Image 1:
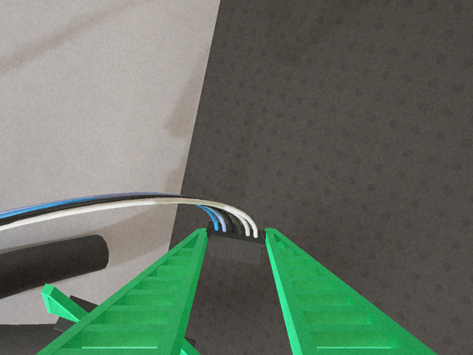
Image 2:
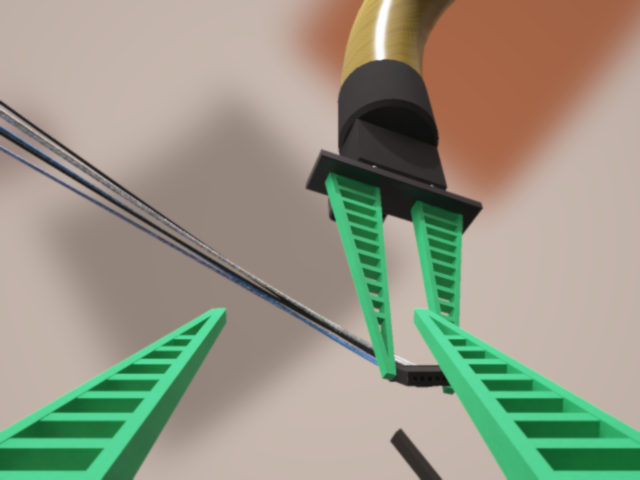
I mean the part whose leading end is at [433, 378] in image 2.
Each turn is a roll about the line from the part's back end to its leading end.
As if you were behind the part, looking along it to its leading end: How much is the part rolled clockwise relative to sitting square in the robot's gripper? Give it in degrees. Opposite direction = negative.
+13
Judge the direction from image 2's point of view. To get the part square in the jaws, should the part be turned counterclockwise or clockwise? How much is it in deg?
13° clockwise
